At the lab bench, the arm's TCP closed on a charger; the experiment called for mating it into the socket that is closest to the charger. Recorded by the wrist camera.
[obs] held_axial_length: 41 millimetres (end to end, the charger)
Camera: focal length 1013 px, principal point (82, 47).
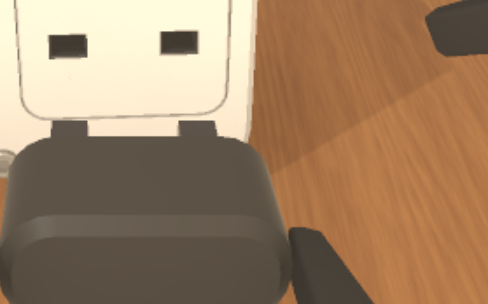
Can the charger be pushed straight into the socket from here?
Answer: No. Shift the charger 3.0 mm to the near side. Then push it straight in.
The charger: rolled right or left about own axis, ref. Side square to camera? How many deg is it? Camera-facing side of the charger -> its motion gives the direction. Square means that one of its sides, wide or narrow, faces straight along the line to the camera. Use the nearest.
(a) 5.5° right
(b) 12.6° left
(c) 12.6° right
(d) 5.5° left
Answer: a
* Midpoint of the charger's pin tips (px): (132, 128)
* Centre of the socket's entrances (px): (123, 44)
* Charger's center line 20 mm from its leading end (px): (138, 194)
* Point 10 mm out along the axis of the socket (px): (126, 68)
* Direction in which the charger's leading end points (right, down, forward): [0.00, -0.45, 0.90]
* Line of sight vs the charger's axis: 31.2°
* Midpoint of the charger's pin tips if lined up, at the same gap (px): (131, 114)
